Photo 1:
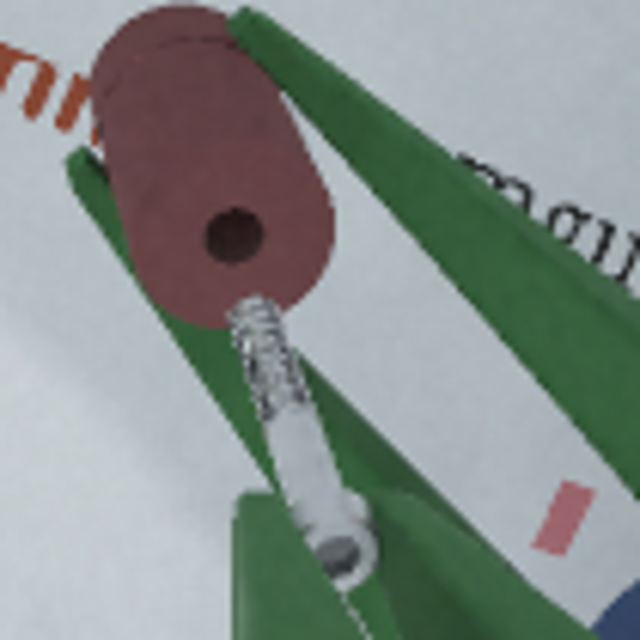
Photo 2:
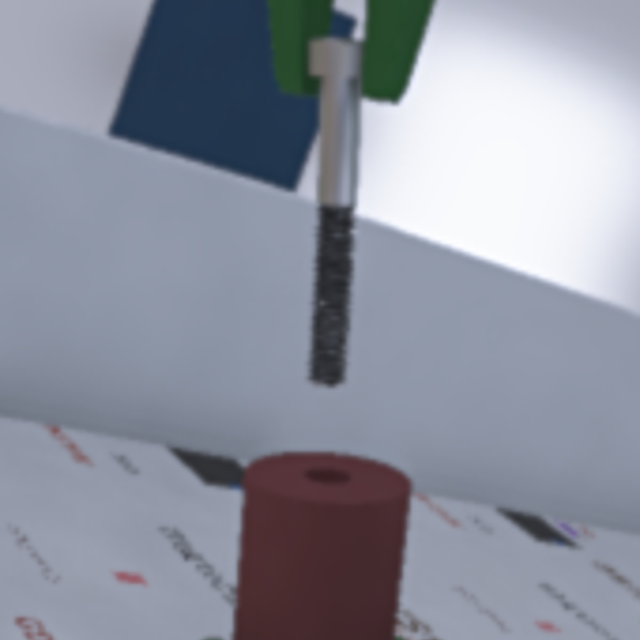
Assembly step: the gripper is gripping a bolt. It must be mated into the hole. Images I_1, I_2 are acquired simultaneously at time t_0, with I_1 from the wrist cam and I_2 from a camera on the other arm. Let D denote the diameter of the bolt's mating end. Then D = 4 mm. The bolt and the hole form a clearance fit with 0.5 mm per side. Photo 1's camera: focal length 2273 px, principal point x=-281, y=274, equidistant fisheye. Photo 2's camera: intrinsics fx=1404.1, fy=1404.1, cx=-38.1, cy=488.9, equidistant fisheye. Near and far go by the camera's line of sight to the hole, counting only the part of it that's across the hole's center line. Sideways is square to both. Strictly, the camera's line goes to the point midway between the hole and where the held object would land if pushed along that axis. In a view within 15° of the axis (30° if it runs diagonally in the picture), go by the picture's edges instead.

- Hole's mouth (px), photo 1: x=233, y=236
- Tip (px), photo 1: x=253, y=318
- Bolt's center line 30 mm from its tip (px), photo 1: x=329, y=538
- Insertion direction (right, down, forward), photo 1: [0.04, -0.45, 0.89]
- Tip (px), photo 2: x=326, y=382
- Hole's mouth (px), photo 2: x=328, y=476
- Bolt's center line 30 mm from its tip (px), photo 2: x=342, y=61
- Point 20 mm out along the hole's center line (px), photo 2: x=342, y=272
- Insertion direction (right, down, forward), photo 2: [0.00, 0.95, 0.32]
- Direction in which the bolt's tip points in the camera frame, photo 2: [0.00, 0.95, 0.32]
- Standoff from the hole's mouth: 0.0098 m
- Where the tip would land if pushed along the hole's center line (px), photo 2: x=318, y=480
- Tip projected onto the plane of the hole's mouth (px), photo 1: x=232, y=259

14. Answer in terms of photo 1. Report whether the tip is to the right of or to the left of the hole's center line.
Left

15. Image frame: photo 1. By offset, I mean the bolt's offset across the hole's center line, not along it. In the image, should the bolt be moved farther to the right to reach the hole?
Yes

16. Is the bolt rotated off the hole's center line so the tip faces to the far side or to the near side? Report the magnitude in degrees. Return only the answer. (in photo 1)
0°

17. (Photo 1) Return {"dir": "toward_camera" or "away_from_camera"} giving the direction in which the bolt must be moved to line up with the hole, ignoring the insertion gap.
{"dir": "toward_camera"}

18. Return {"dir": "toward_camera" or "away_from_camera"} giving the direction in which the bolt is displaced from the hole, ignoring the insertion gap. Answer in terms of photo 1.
{"dir": "away_from_camera"}

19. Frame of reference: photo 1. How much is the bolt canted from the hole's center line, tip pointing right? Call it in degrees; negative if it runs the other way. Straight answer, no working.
0

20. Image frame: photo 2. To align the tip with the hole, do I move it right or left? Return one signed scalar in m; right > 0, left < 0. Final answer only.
0.0009
